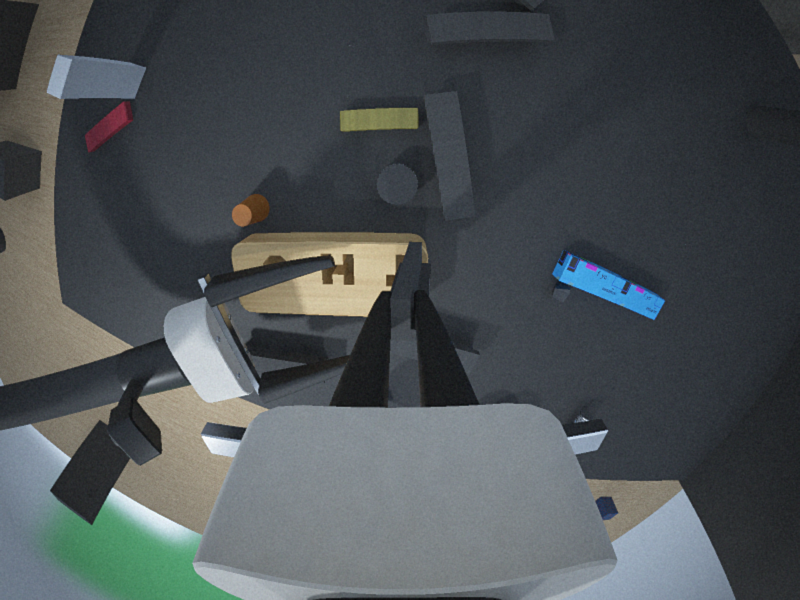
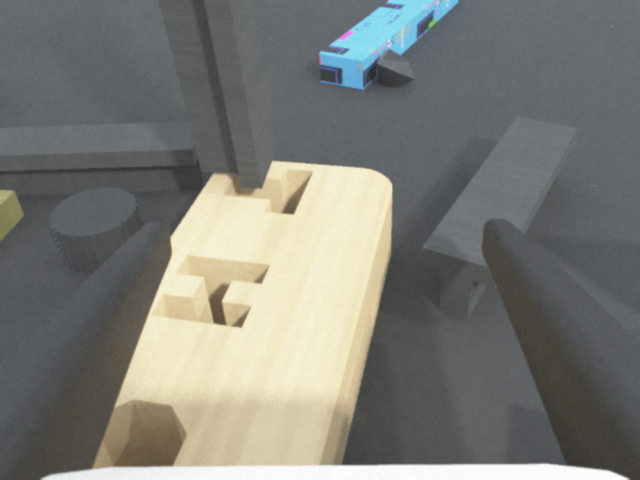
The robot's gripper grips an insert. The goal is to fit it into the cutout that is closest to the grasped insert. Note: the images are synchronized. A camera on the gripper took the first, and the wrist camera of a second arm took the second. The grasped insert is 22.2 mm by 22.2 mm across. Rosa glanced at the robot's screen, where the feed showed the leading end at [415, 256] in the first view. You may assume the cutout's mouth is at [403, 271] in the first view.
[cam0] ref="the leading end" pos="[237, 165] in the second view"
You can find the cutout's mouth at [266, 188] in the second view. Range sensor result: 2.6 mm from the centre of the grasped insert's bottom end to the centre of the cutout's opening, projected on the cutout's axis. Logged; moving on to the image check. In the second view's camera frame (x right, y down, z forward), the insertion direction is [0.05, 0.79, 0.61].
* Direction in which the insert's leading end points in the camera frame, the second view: [0.07, 0.71, 0.70]
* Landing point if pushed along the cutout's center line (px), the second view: [238, 171]

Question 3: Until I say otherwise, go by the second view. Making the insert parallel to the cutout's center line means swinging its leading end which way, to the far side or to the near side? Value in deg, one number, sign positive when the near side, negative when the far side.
6

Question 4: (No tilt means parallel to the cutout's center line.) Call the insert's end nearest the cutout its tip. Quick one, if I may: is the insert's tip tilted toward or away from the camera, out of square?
Away

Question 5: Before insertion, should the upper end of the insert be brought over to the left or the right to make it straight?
right

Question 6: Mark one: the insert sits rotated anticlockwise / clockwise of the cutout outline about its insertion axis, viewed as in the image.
anticlockwise
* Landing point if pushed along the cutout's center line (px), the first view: [415, 255]
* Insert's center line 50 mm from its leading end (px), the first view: [408, 285]

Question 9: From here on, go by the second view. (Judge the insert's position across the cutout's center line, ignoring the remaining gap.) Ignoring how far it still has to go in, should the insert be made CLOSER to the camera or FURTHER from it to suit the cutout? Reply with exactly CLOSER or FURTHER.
CLOSER

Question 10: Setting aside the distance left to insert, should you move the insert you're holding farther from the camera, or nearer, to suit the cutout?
Nearer
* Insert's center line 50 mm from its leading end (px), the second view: [208, 21]
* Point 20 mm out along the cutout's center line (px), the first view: [403, 282]
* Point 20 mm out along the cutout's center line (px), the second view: [259, 132]
